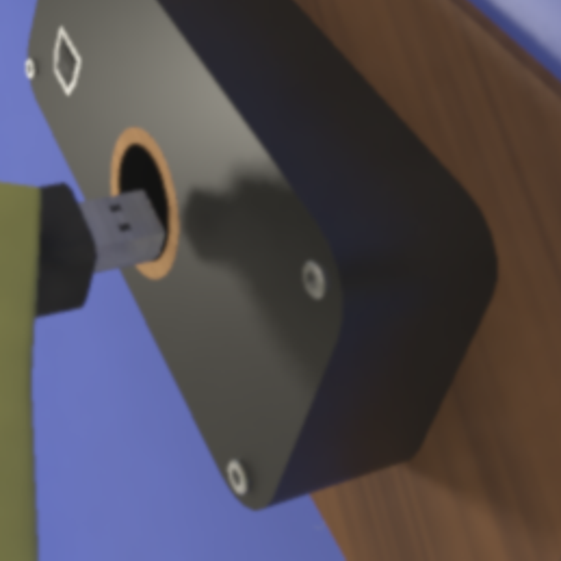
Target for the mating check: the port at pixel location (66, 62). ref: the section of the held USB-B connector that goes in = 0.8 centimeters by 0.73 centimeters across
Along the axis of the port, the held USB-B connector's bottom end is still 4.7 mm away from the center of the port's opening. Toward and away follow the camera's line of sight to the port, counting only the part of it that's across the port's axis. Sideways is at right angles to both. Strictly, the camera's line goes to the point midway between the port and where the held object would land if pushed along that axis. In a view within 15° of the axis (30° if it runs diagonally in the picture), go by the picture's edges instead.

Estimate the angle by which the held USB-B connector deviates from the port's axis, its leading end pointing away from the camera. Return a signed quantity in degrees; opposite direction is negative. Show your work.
If it were straight, the held USB-B connector would be seen about 63° from end-on
It's seen about 66° from end-on
Its back end leans 66 - 63 = 3° away from the camera, so its leading end points towards the camera
Answer: -3
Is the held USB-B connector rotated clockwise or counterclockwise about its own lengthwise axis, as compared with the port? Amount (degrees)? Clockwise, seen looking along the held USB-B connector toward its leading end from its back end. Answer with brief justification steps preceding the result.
Across its leading end, its midline runs from x=139, y=207 to x=161, y=250
Matched to the port, that would run from x=139, y=208 to x=161, y=250
So it's rolled about 1° clockwise
Answer: clockwise, 1°
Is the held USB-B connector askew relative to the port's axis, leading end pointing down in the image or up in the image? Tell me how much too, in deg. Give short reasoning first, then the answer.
Leading end at x=150, y=228
10 mm back along its center line: x=88, y=240
If it were straight, that would be at x=89, y=240
The difference has a component of 0.8 px down in the image
At about 7.49 px/mm, that's 0.8 / 7.49 = 0.1 mm
Its back end leans asin(0.1 / 10) = 1° that way, so its leading end points up in the image
Answer: up, 1°
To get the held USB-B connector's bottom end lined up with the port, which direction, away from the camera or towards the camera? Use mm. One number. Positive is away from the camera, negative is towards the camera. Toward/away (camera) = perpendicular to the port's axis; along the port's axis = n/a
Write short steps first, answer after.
Leading end at x=150, y=228, port at x=66, y=62
Gap along the axis ≈ 4.7 mm
Pushed straight in, it lands at x=177, y=223
Its miss has a component of 87.6 px towards the camera
Scale that way ≈ 2.54 px/mm
Offset = 87.6 / 2.54 = 34.5 mm
Answer: 34.5
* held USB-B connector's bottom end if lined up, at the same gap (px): x=43, y=65
